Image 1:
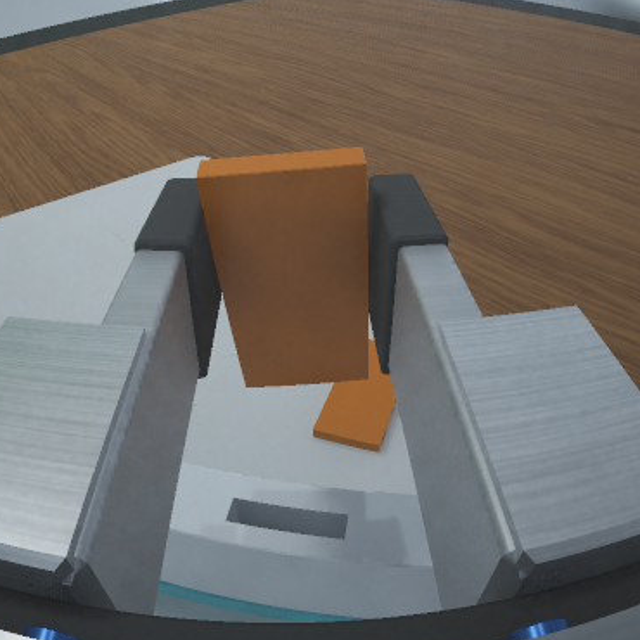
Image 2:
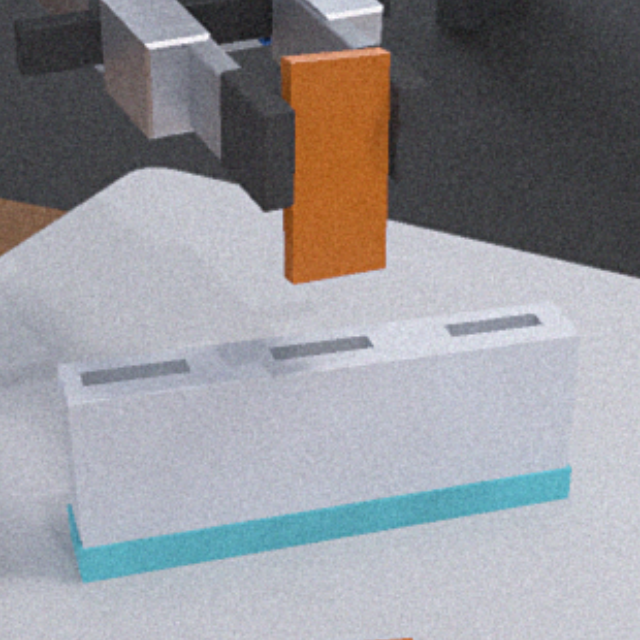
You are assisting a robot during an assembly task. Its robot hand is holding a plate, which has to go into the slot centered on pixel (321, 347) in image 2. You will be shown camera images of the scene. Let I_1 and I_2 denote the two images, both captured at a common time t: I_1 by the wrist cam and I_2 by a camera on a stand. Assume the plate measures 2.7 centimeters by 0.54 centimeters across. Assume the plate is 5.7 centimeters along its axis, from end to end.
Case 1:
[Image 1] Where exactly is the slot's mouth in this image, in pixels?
[287, 519]

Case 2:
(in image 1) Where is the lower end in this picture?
[306, 375]

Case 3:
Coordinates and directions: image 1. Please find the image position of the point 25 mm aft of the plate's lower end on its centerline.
[297, 300]

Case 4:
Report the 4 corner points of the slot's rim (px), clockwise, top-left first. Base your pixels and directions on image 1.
[233, 497], [348, 514], [344, 539], [225, 520]

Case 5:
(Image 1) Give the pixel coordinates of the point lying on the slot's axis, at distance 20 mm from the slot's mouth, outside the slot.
[282, 480]

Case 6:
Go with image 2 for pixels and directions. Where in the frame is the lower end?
[335, 273]

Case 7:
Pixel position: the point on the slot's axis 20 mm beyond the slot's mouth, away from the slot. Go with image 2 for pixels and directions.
[321, 284]

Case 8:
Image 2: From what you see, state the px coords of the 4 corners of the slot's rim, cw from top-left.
[268, 348], [367, 335], [374, 347], [274, 360]

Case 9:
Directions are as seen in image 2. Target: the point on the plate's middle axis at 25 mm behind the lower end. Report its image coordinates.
[335, 181]

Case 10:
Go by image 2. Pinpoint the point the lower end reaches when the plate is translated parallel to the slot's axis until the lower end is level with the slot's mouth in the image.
[335, 384]

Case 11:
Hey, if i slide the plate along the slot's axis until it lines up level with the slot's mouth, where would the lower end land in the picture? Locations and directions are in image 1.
[309, 456]

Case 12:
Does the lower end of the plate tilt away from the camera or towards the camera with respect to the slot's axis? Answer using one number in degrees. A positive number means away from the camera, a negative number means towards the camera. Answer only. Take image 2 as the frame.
-6

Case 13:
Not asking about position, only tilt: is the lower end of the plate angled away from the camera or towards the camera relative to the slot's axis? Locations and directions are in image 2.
Towards

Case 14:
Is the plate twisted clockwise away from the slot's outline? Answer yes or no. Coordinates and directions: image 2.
No

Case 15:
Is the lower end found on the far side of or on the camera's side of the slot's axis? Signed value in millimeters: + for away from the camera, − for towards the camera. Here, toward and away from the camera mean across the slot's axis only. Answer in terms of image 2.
-20

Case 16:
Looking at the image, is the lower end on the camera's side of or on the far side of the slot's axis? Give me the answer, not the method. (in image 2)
Camera's side

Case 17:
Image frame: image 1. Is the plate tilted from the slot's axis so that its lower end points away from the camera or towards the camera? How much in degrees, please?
5° away
